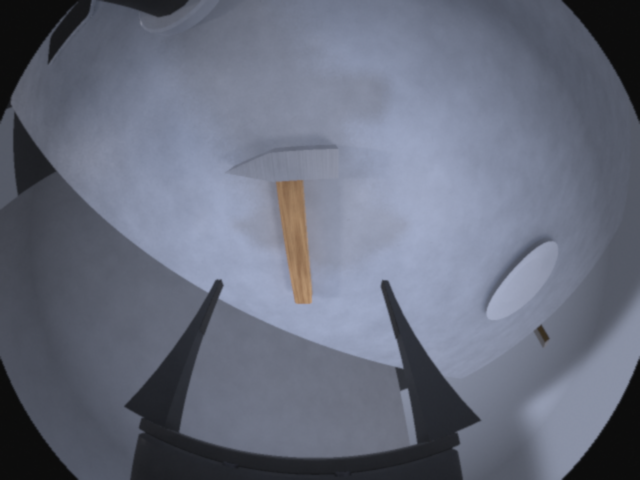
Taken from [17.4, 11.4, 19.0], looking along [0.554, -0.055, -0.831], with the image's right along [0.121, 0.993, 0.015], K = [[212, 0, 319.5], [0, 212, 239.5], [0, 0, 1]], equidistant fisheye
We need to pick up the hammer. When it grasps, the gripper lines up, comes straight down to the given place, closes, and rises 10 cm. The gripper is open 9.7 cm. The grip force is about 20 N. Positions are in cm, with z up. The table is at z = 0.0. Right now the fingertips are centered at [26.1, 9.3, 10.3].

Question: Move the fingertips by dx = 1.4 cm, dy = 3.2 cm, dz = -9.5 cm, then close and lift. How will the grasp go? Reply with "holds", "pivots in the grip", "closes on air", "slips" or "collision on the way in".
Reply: collision on the way in

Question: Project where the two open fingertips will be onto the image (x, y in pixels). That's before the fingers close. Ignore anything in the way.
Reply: [290, 220] and [387, 220]

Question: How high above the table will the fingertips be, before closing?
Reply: 0.8 cm
